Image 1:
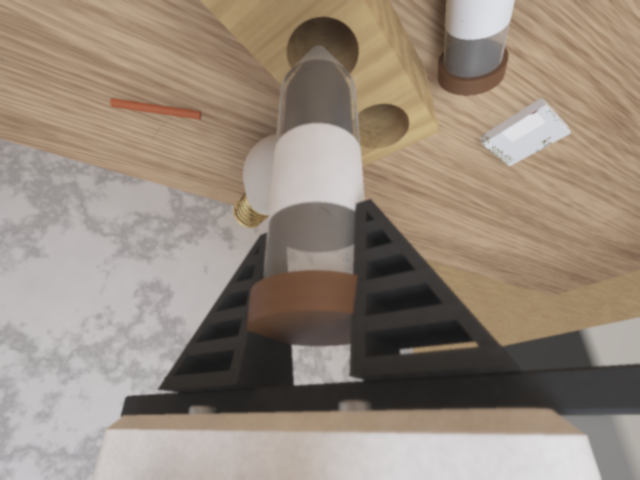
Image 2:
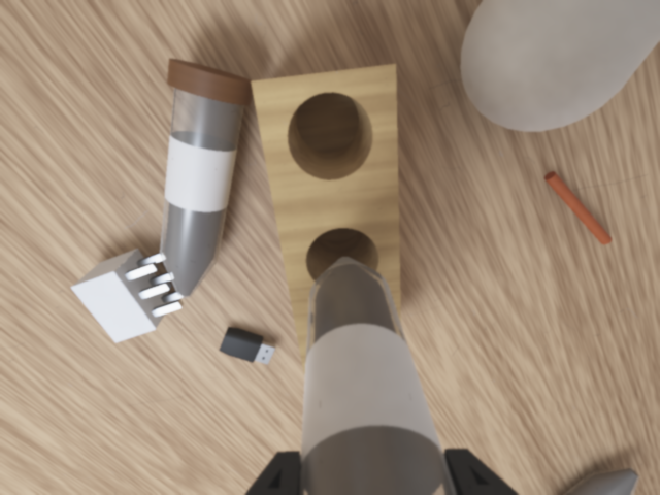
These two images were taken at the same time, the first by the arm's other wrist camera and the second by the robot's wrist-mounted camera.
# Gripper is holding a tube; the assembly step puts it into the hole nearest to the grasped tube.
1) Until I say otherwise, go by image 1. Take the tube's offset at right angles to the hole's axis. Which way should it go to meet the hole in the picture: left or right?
Right

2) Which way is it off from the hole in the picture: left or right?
Left

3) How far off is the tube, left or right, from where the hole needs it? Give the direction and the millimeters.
1.6 mm left
